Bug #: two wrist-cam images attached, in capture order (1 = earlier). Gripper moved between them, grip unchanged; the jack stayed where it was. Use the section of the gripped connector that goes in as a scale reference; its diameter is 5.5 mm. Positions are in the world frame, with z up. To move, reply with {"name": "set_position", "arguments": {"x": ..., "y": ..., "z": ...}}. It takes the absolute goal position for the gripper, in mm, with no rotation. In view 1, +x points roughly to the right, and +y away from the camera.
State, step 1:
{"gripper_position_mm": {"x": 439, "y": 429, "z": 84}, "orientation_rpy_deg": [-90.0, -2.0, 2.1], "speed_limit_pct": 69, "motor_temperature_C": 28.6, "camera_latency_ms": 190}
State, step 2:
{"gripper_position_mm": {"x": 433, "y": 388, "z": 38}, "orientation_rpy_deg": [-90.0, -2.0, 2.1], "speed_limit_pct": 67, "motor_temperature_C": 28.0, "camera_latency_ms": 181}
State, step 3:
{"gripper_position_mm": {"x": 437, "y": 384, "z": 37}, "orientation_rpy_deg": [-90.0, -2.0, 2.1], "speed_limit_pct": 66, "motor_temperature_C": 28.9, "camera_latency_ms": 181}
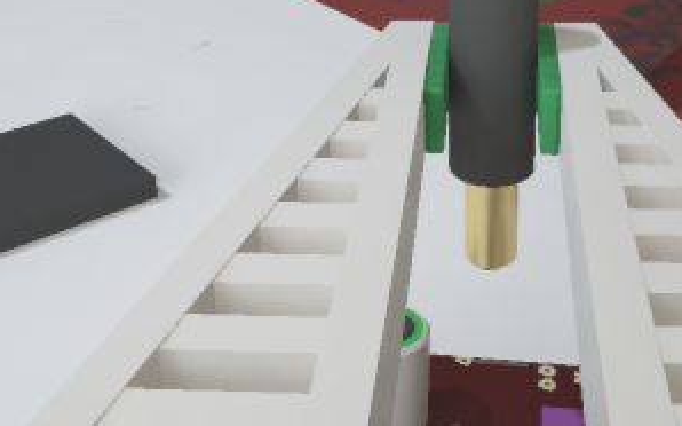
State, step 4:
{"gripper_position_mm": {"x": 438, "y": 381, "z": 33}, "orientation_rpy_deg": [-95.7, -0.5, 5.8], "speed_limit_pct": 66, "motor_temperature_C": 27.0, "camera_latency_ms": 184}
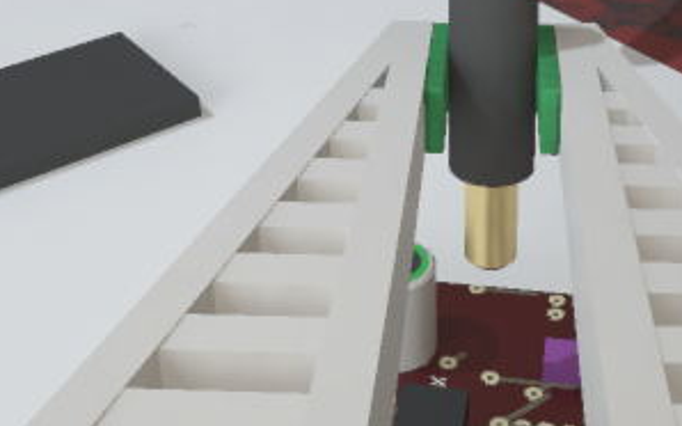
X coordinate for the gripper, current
438

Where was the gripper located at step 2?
{"x": 433, "y": 388, "z": 38}

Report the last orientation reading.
[-95.7, -0.5, 5.8]
